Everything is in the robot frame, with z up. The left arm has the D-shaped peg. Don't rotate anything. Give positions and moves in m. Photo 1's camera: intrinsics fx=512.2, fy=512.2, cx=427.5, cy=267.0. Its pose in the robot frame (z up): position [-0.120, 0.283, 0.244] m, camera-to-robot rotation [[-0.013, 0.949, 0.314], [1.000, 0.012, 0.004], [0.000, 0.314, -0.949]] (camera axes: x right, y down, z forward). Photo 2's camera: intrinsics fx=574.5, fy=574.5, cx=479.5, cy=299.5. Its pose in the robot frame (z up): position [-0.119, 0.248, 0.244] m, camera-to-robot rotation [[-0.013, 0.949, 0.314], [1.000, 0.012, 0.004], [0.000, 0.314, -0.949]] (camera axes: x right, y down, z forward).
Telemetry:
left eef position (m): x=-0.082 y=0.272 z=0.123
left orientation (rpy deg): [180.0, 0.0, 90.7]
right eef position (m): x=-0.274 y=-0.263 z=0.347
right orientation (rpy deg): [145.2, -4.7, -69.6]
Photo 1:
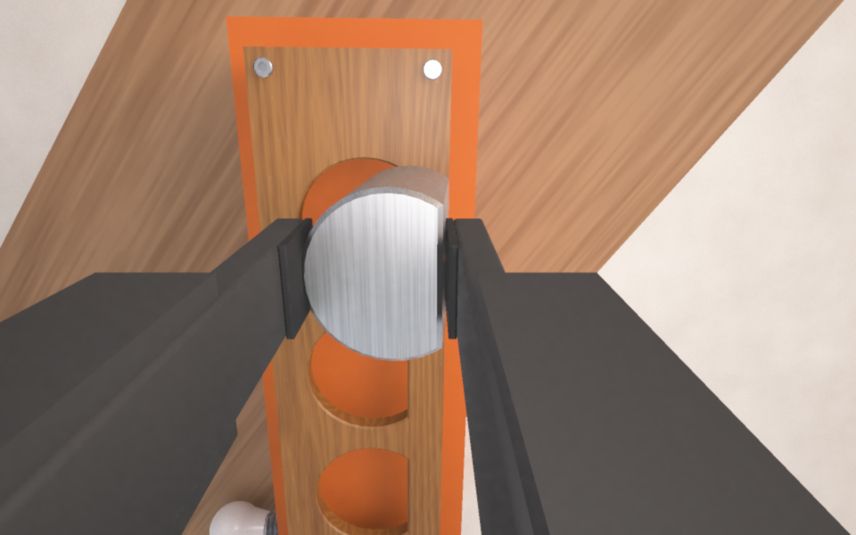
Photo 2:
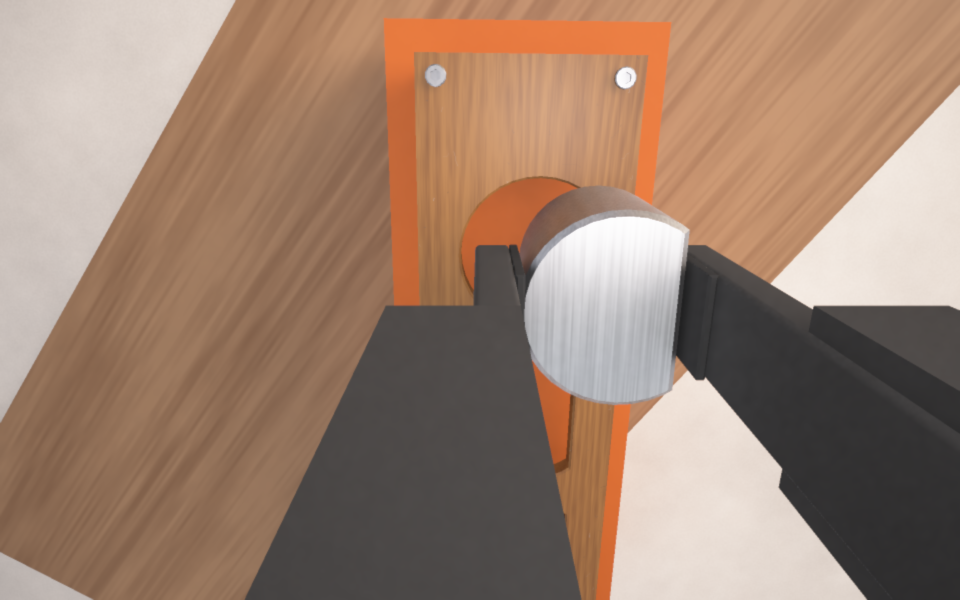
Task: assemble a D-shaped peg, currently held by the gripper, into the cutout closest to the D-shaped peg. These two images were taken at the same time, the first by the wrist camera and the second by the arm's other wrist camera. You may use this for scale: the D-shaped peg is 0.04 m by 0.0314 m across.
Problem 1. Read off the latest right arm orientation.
[145.2, -4.7, -69.6]

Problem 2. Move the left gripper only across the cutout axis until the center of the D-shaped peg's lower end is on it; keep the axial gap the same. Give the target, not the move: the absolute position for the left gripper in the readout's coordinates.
x=-0.081 y=0.258 z=0.123
